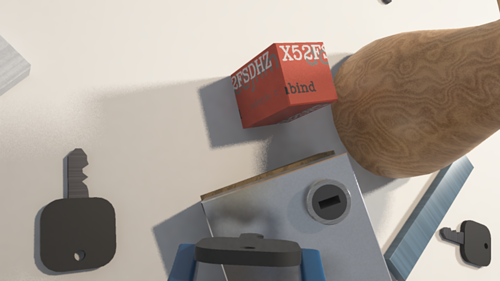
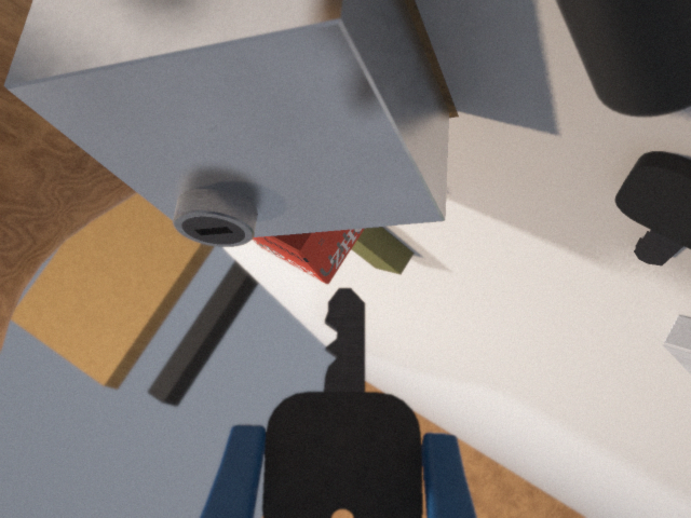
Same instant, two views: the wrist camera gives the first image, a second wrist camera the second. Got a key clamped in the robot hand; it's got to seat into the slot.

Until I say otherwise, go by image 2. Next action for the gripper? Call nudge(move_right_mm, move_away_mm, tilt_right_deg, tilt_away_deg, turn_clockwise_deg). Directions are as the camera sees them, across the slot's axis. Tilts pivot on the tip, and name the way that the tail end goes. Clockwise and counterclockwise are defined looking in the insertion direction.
nudge(-27.9, 15.9, -5, -1, -21)

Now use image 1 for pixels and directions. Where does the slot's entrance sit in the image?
(329, 202)

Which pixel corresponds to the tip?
(252, 236)

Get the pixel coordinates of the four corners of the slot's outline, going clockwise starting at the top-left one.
(318, 201), (338, 194), (340, 202), (320, 209)

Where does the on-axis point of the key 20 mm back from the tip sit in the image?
(250, 243)

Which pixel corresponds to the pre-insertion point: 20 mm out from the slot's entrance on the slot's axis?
(342, 206)

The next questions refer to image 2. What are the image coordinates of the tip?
(344, 289)

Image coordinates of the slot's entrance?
(213, 231)

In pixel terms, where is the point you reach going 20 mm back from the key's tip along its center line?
(343, 394)

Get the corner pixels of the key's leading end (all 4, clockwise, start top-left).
(338, 287), (351, 287), (350, 291), (338, 291)

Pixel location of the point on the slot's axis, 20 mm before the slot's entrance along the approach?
(197, 318)

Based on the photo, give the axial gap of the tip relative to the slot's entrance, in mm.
15.5

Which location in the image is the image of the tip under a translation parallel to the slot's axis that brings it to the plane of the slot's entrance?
(351, 217)

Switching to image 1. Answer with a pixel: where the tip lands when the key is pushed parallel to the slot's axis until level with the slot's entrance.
(250, 230)

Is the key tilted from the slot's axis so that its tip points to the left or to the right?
right
